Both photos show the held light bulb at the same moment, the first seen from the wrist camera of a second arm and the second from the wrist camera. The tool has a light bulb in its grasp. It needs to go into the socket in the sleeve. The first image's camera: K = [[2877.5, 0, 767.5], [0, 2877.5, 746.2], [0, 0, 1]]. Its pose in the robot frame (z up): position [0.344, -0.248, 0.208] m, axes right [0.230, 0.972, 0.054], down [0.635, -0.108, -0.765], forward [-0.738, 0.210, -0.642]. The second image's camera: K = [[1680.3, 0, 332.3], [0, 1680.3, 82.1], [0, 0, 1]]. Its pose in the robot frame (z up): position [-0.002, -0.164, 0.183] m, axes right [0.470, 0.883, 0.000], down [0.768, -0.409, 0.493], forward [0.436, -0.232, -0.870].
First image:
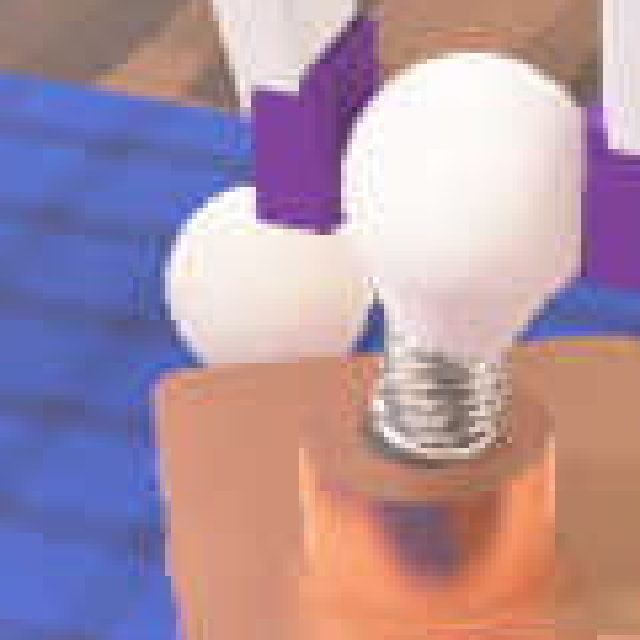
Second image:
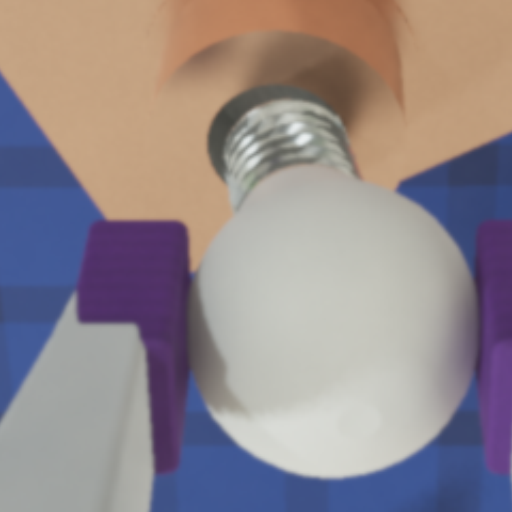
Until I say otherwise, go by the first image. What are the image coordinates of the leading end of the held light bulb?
(434, 422)
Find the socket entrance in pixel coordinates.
(426, 429)
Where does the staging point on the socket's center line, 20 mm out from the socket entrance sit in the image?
(422, 271)
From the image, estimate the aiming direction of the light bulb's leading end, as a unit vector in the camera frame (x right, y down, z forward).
[-0.21, 0.72, 0.66]
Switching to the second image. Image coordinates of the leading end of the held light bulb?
(285, 151)
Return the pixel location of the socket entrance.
(276, 145)
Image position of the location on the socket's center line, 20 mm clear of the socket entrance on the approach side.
(270, 253)
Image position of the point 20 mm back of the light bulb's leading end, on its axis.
(314, 259)
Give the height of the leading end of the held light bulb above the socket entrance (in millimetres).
1
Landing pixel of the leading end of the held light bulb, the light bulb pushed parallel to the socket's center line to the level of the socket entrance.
(285, 145)
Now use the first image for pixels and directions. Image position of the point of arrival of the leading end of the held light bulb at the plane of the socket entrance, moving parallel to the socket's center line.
(434, 431)
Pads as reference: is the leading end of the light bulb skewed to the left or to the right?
left
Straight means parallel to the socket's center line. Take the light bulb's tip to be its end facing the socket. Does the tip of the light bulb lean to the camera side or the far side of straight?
It leans to the far side, by 3°.
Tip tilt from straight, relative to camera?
3° away from the camera.
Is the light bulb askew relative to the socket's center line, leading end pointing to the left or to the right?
left
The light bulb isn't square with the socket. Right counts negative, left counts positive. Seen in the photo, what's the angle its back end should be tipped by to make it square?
9°
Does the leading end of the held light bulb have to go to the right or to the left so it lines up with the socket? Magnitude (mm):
1 mm left
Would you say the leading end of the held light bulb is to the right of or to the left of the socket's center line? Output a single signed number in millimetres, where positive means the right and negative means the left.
1
